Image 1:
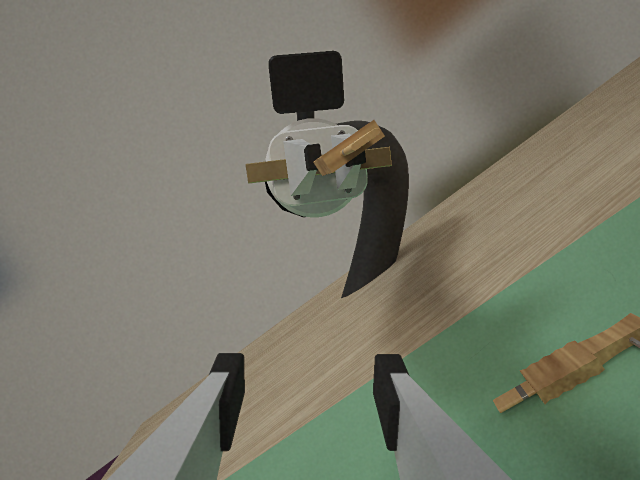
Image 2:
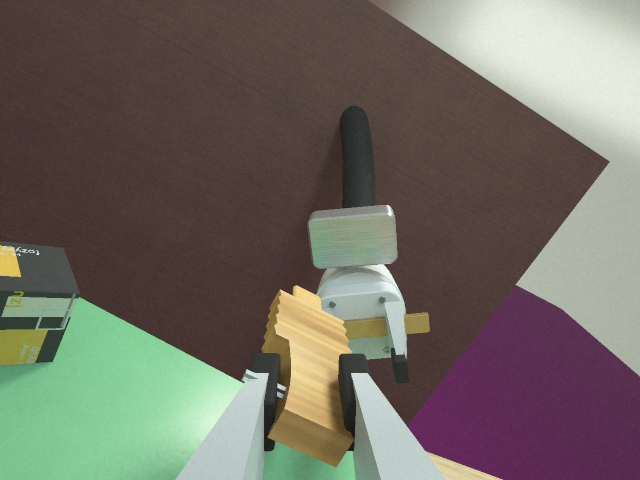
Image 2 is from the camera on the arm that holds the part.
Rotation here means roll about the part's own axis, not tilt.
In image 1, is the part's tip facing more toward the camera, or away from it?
toward

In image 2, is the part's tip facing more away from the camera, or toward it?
away

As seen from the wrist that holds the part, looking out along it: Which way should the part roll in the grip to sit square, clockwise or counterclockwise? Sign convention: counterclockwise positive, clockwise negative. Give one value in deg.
+27
